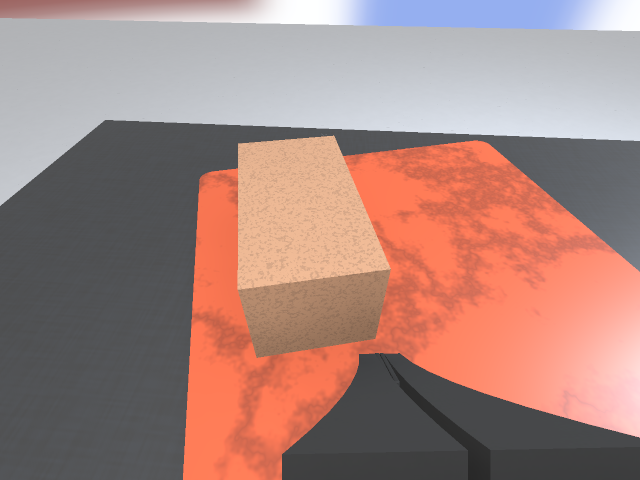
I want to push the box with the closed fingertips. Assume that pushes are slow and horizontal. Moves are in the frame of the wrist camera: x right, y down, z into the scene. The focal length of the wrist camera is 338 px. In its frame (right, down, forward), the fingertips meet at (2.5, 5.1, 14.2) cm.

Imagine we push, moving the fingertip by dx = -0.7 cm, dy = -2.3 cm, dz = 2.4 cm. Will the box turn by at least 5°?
Yes

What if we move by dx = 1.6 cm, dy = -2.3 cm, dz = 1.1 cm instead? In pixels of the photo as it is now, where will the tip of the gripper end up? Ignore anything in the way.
(409, 302)

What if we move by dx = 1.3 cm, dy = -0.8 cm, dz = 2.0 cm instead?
(397, 329)

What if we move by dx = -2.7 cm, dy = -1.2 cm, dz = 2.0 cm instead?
(316, 320)
